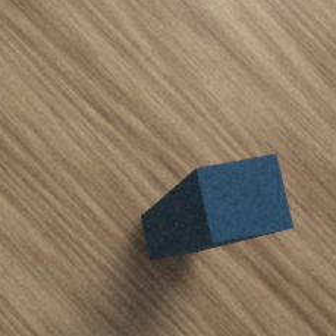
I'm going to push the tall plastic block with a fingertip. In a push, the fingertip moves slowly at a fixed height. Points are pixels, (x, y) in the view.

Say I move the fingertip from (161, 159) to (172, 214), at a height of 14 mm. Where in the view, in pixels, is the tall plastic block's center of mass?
(197, 220)

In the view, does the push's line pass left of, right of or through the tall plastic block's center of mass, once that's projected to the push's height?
Through it

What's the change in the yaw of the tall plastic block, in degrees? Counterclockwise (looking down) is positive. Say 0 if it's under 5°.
0
